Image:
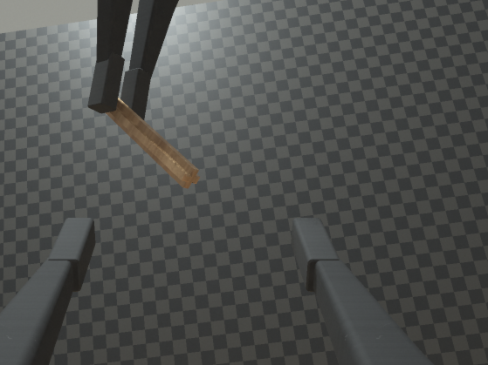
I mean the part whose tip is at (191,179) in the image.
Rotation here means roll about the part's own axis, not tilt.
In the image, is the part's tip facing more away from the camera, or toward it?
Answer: Toward
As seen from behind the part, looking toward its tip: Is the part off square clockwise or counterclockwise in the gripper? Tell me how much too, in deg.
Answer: Clockwise, 7°
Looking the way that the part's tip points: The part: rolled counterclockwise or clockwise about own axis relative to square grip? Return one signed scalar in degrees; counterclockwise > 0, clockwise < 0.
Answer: -7
